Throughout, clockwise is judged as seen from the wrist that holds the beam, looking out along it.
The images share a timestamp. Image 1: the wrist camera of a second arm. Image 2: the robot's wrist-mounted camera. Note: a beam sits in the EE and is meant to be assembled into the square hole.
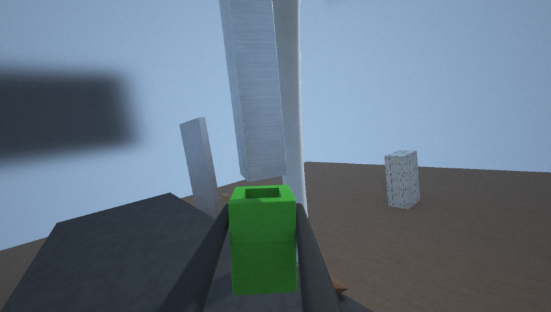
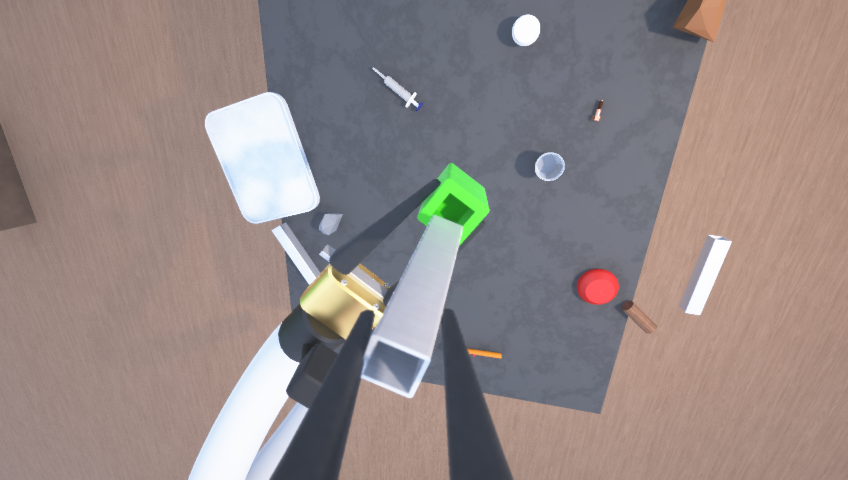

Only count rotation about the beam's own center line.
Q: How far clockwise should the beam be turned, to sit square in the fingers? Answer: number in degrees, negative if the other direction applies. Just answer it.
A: -21
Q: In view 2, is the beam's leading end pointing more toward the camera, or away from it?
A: Away
